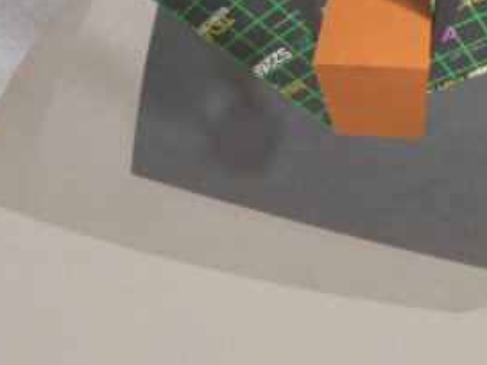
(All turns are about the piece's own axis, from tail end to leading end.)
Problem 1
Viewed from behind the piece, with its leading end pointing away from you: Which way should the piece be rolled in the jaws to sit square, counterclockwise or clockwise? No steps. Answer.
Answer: Counterclockwise
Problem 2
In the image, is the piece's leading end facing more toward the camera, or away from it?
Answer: Away
